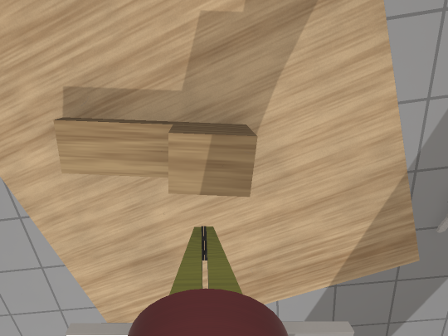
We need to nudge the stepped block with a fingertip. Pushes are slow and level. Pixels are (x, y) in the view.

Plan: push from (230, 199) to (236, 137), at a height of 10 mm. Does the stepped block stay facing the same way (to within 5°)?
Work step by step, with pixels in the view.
In the view, it goes mostly up.
The center of mass is at (177, 153).
The push's line passes right of the center of mass.
Pushing up, right of the center of mass, turns it counterclockwise.
Answer: No.
